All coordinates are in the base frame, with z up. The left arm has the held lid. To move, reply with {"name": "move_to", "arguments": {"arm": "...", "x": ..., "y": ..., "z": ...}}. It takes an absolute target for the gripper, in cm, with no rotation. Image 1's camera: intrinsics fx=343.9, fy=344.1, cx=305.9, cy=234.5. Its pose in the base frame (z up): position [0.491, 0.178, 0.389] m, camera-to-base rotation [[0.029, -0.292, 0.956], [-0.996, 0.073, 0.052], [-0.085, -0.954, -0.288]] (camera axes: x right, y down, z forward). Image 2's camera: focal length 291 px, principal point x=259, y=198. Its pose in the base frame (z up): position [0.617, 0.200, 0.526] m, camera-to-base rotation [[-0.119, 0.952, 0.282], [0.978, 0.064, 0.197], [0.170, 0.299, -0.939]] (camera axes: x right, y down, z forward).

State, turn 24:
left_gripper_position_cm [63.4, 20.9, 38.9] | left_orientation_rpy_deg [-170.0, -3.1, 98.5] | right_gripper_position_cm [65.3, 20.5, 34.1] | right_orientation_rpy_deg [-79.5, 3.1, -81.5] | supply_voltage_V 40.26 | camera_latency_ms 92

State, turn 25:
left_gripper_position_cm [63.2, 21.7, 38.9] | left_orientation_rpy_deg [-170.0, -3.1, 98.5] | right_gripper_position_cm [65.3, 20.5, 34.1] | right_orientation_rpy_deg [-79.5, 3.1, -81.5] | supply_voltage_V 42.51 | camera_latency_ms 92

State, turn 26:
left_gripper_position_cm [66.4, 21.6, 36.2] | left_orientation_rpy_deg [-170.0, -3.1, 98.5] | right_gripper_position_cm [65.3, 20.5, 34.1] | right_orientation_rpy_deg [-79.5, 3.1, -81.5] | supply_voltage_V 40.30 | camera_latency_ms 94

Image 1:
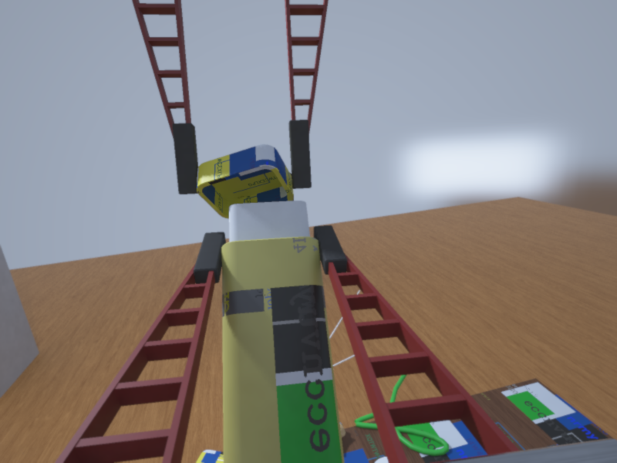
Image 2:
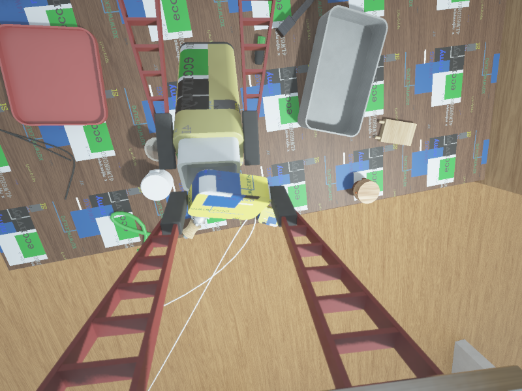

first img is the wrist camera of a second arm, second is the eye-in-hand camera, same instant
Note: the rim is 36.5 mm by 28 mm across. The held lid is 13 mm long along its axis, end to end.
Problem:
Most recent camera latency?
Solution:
94 ms

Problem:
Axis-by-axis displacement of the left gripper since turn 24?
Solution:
[3.0, 0.7, -2.7]

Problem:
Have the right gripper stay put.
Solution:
{"name": "move_to", "arguments": {"arm": "right", "x": 65.3, "y": 20.5, "z": 34.1}}
